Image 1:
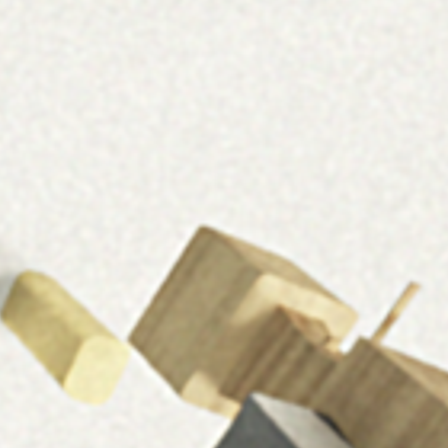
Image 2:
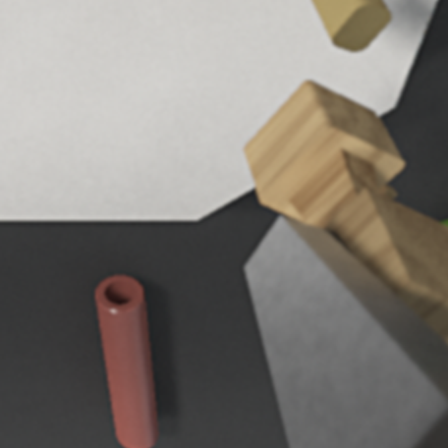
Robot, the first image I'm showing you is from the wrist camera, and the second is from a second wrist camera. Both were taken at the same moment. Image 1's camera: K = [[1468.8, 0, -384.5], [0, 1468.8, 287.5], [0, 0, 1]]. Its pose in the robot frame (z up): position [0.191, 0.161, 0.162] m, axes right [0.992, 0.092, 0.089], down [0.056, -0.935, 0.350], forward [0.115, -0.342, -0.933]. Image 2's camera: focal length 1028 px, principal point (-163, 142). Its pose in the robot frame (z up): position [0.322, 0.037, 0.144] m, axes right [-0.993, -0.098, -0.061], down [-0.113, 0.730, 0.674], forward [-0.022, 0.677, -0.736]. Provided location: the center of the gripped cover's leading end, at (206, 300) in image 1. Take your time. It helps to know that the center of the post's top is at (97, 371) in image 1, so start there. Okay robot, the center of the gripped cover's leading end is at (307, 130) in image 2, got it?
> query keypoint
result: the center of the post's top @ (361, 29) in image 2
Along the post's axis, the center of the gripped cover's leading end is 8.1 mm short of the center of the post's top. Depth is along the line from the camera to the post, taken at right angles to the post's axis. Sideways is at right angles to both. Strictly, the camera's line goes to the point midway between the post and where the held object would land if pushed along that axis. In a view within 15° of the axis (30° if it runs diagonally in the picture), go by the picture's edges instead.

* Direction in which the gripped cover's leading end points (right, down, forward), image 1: [-0.14, -0.44, 0.89]
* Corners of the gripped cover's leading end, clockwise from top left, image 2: (306, 75), (379, 111), (309, 181), (239, 149)
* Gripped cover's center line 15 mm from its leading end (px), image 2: (340, 205)
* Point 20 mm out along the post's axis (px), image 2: (417, 134)
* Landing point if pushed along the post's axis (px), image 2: (291, 90)
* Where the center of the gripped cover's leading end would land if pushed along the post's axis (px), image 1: (167, 269)

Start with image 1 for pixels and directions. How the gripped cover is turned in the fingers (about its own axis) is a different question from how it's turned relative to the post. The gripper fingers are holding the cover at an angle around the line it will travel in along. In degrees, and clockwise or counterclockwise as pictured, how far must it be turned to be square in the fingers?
5 degrees, counterclockwise

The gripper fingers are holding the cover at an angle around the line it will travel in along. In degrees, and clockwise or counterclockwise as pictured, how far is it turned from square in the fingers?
5 degrees, clockwise

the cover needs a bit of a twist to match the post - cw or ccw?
ccw

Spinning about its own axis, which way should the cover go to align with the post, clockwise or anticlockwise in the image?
It should go anticlockwise.

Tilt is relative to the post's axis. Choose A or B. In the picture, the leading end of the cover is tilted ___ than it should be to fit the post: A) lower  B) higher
B

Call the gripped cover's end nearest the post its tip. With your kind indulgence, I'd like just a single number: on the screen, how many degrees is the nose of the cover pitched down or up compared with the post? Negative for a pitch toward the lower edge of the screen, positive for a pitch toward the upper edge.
+3°

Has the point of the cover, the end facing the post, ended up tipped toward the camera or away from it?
Toward the camera
